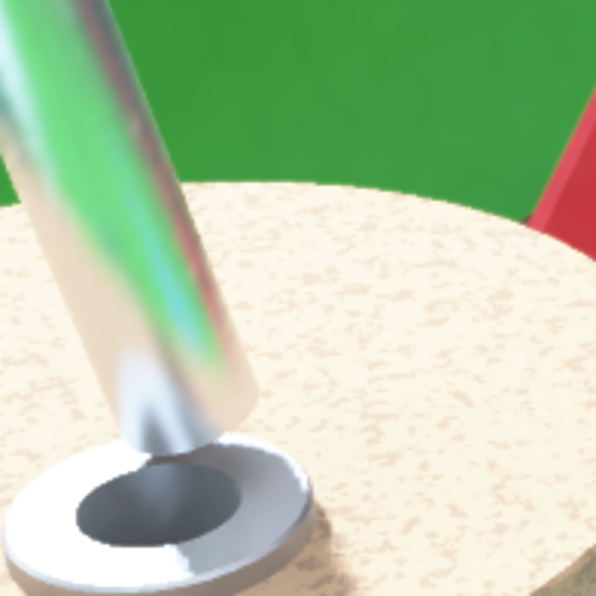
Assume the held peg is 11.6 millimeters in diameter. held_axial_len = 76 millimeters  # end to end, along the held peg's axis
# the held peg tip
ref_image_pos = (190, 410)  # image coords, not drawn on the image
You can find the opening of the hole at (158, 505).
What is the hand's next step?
Swing the held peg's rear end 12° right and 4° to the far side, pivoting on its tip. Move the held peg 3.4 mm left and 8.7 mm to the near side. Then push it straight in.
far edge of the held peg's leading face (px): (184, 374)
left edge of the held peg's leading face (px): (120, 434)
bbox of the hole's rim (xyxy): [74, 463, 241, 549]
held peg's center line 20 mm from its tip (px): (107, 207)
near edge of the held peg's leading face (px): (196, 448)
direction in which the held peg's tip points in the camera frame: [0.20, 0.84, 0.50]
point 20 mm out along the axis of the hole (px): (127, 279)
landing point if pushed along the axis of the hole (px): (194, 445)
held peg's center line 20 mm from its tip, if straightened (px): (161, 188)
